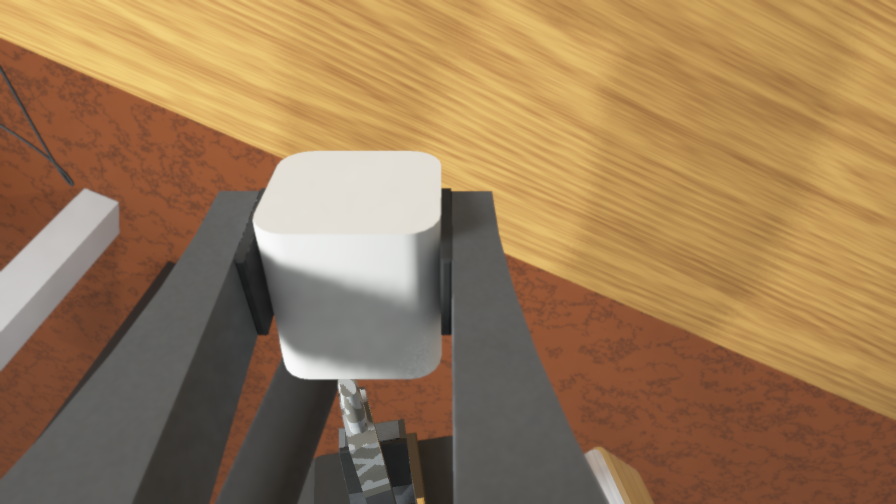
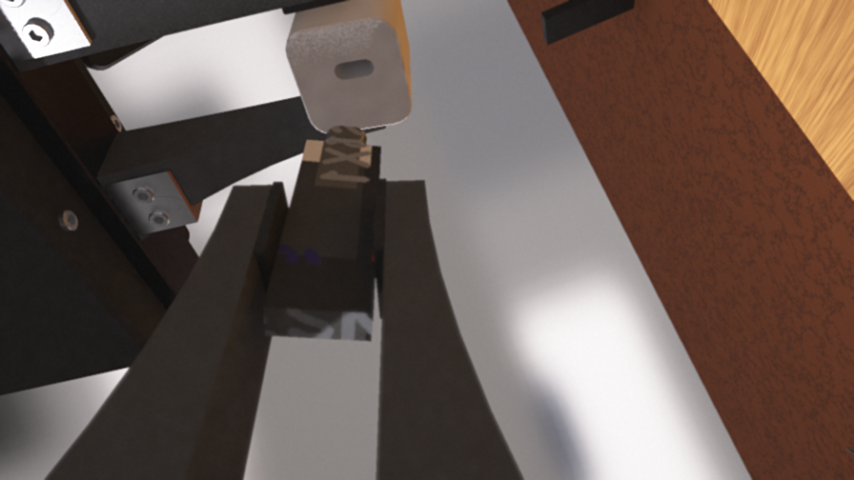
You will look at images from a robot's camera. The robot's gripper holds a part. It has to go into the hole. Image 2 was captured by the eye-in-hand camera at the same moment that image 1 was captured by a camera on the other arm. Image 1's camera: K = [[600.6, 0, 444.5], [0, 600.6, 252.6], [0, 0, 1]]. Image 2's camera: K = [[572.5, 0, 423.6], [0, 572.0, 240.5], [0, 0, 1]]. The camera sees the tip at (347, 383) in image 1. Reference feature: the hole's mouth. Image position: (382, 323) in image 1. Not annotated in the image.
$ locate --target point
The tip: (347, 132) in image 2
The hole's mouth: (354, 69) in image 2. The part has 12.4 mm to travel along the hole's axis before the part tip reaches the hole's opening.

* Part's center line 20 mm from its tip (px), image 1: (367, 450)
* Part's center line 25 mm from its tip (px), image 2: (337, 201)
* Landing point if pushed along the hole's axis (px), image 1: (340, 333)
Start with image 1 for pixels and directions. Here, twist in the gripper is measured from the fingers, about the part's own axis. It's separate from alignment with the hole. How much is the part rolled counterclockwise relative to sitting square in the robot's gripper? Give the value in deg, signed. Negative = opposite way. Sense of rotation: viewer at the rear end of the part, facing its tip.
-8
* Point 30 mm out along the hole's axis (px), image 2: (345, 153)
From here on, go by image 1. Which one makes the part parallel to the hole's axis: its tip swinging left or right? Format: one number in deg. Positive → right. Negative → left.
6
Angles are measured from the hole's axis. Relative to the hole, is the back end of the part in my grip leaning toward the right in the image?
Yes
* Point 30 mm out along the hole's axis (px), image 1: (391, 434)
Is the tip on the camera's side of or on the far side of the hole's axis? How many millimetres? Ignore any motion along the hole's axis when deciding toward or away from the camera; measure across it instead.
1.2 mm to the camera's side
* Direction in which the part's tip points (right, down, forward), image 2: [-0.04, -0.62, 0.79]
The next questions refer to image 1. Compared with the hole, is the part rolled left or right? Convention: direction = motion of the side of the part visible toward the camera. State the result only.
Right
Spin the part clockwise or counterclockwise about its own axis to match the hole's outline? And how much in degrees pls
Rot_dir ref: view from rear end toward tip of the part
17° counterclockwise
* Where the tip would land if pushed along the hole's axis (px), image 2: (350, 100)
